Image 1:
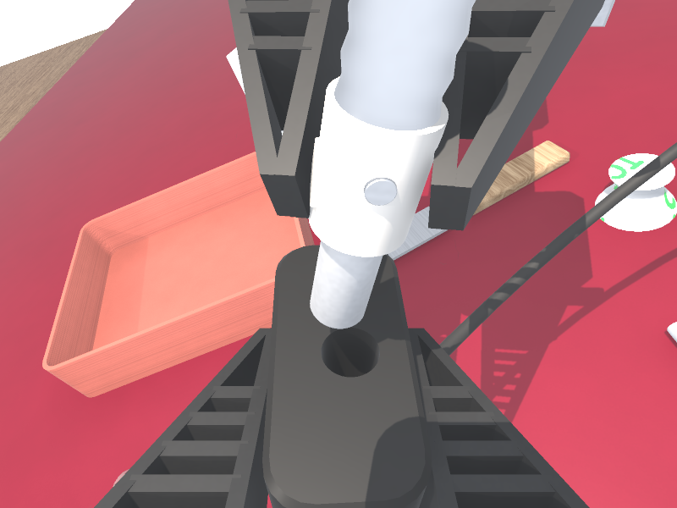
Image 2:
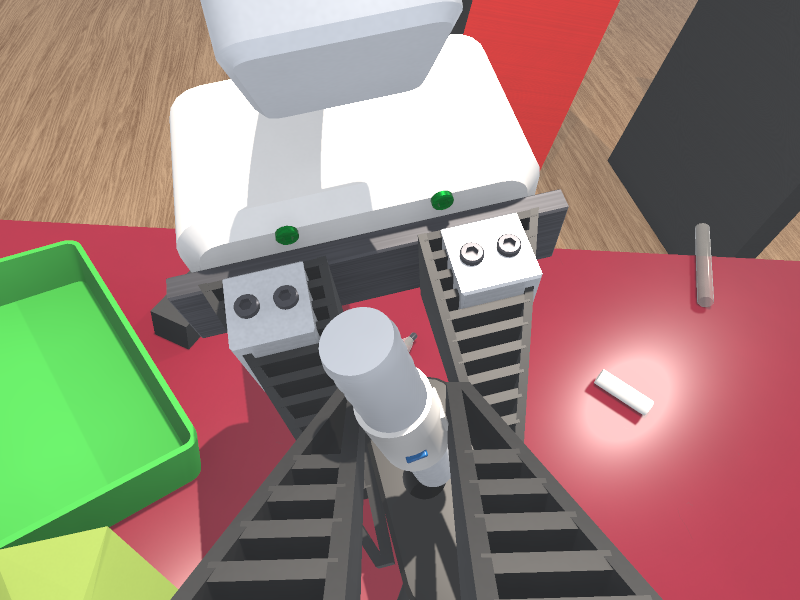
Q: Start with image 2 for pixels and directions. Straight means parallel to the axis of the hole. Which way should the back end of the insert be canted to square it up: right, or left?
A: It should be canted right.

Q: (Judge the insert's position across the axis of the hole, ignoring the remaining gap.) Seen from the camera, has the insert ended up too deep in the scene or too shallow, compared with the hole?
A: Too shallow

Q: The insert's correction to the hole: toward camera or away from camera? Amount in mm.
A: Away from camera, 1.1 mm.

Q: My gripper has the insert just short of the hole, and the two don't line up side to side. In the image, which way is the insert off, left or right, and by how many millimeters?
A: Right, 1.9 mm
